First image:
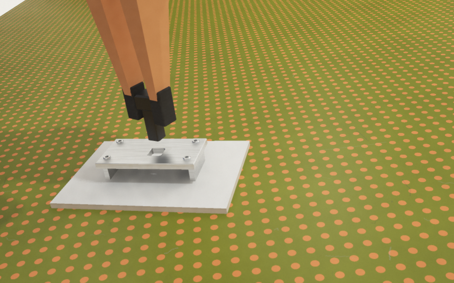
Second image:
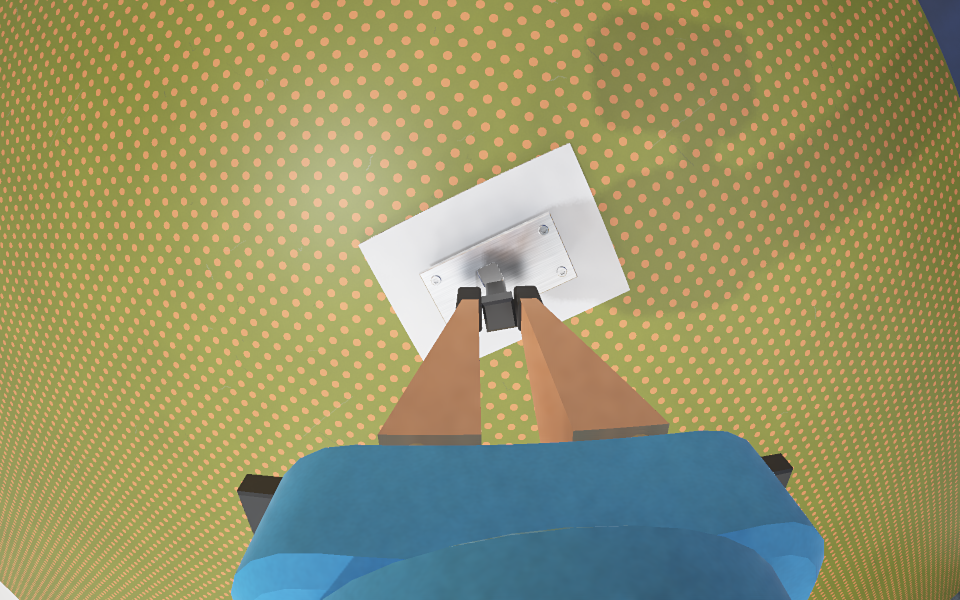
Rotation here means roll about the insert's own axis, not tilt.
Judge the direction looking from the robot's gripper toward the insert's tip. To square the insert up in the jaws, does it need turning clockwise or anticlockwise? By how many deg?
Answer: 9.4° clockwise
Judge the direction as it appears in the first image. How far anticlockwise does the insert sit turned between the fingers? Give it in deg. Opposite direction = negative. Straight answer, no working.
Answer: 9.4
